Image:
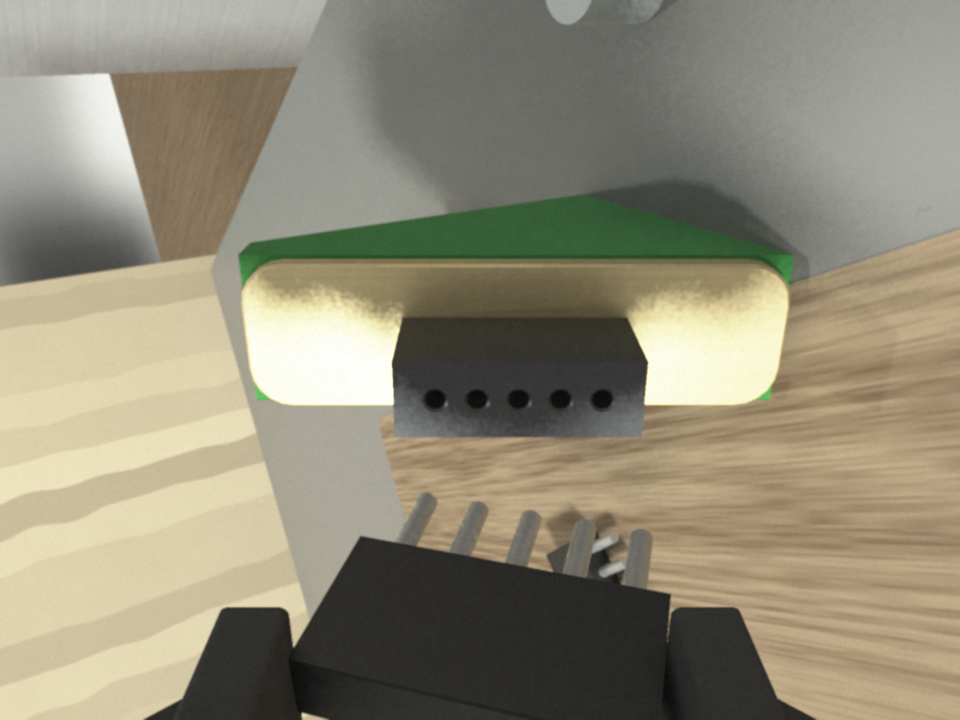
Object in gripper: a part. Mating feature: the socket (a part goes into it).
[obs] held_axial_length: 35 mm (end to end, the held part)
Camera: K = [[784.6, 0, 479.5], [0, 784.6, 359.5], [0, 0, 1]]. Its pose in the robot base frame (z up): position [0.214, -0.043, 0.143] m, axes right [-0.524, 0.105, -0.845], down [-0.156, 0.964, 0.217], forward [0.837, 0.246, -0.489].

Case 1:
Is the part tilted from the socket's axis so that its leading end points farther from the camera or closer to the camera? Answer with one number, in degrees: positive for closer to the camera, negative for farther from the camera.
4
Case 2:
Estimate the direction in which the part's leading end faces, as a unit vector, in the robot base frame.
[0.64, -0.22, -0.74]
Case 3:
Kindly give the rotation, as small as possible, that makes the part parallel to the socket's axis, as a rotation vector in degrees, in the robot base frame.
[0, -16, 5]
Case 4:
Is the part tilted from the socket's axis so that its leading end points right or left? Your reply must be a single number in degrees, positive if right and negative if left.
16
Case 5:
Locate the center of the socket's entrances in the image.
[519, 400]
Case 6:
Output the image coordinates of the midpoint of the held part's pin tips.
[531, 518]
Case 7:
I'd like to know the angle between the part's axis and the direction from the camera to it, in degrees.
42
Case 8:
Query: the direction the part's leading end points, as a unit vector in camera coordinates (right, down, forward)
[0.27, -0.48, 0.84]
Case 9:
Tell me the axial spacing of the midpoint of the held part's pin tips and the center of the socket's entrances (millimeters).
38.0
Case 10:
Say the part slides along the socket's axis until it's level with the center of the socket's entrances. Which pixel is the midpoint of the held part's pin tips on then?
[519, 400]
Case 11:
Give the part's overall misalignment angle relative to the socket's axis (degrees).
16
